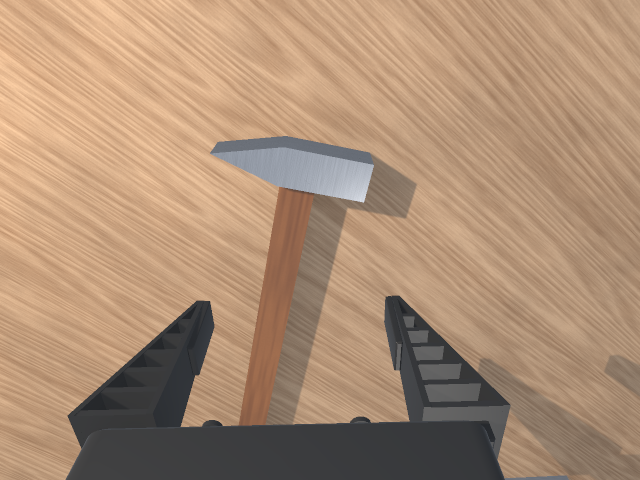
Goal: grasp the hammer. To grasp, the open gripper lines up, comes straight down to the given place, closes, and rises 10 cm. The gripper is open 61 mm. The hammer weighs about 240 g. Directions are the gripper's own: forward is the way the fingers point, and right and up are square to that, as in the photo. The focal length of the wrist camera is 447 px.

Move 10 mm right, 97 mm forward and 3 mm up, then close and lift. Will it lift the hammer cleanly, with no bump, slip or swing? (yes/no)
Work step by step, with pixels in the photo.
Open fingertips: (268, 197) and (380, 194)
Their height above the table: 8 mm
Way in: clear.
The fingers overlap it by 12 mm from their tips.
Width at the pads: 47 mm
Once gripped, the pads press on it about 10° from head-on.
Weight: about 240 g
Center of mass: (300, 194), 11 mm horizontally from the middle of where it's gripped
The pads can hold that.
Answer: yes

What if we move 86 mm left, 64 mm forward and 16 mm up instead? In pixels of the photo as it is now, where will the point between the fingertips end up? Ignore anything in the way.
(118, 204)

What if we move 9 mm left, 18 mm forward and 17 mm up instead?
(274, 245)

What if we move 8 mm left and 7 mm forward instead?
(278, 300)
